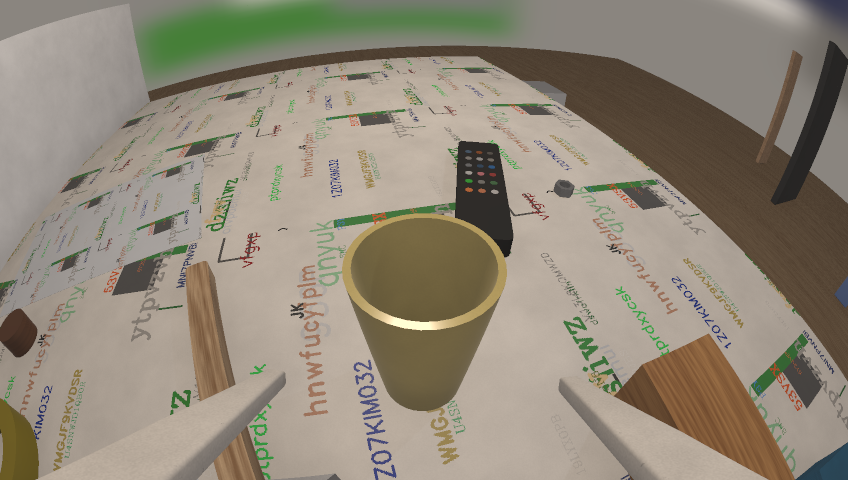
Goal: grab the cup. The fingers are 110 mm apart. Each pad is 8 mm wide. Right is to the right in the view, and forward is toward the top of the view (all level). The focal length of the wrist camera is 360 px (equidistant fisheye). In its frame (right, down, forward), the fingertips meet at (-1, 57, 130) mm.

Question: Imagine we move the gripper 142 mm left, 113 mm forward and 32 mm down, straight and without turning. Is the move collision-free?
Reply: No.

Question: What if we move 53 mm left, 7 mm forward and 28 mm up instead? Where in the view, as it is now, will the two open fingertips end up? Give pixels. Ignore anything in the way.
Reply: (159, 311) and (429, 335)

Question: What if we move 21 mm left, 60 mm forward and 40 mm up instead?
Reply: (255, 207) and (504, 211)

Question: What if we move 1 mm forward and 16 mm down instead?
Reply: (296, 391) and (547, 397)
